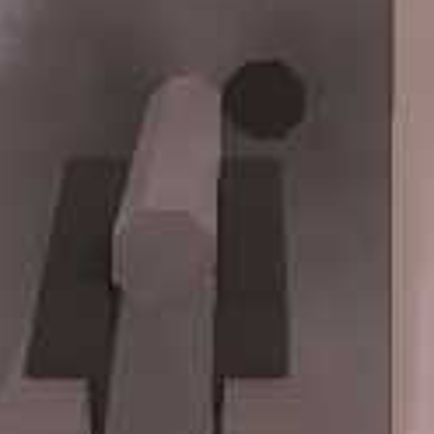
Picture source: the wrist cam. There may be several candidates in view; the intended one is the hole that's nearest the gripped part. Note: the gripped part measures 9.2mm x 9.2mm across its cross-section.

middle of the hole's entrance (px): (264, 100)
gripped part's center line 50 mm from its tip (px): (172, 204)
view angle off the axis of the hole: 11°
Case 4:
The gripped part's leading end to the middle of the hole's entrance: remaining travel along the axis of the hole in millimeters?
Unclear when looking along the axis: probably 0 to 17 mm. A look from the side would help.
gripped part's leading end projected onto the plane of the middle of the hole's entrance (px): (186, 110)
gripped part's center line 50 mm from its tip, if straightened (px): (170, 211)
